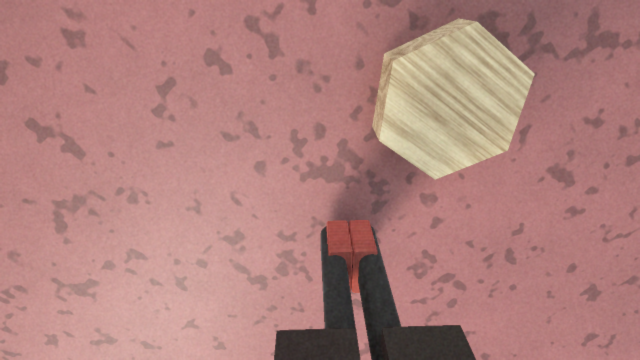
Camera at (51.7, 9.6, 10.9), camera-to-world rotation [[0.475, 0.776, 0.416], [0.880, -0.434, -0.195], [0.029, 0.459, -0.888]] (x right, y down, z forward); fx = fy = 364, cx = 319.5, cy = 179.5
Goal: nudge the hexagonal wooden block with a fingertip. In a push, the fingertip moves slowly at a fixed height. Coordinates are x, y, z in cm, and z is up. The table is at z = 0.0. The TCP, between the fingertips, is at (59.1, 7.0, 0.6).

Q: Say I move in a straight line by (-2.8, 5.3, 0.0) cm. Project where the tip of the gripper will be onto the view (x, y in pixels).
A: (468, 97)

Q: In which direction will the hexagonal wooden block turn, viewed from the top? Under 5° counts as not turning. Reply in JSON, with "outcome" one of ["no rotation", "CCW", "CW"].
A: {"outcome": "CCW"}
